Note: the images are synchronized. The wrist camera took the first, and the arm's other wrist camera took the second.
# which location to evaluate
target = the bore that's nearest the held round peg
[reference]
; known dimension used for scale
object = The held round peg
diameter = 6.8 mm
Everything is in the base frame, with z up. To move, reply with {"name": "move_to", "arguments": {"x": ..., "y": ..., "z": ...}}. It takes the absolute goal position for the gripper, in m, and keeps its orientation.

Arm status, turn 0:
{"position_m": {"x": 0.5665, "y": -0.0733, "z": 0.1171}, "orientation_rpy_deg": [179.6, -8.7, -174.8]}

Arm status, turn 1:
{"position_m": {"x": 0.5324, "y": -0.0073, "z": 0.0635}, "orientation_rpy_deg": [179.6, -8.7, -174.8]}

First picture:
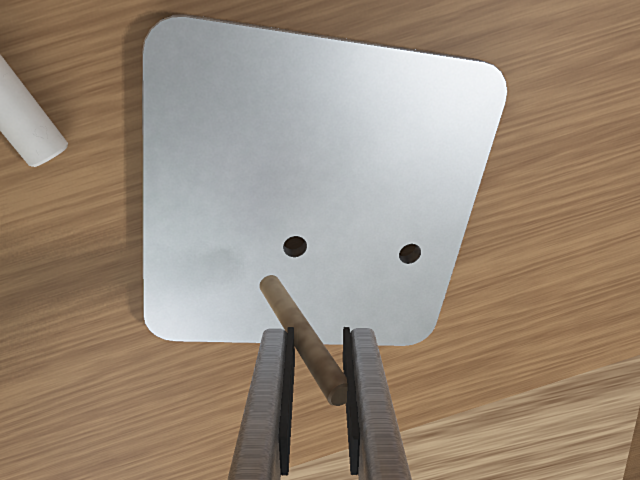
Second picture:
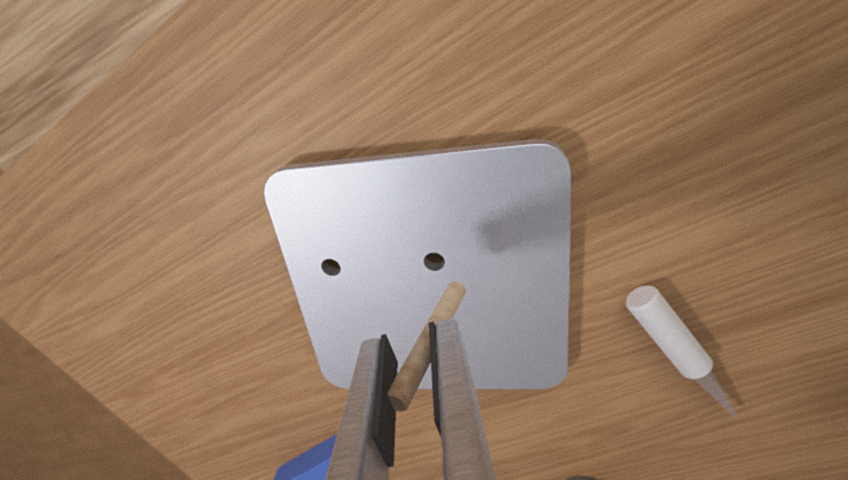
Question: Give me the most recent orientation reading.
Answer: [179.6, -8.7, -174.8]

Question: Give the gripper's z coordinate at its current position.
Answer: 0.0635

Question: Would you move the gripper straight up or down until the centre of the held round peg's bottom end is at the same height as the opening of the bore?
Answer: {"name": "move_to", "arguments": {"x": 0.5324, "y": -0.0073, "z": 0.0406}}

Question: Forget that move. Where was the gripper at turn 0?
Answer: {"x": 0.5665, "y": -0.0733, "z": 0.1171}

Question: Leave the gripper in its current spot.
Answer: {"name": "move_to", "arguments": {"x": 0.5324, "y": -0.0073, "z": 0.0635}}
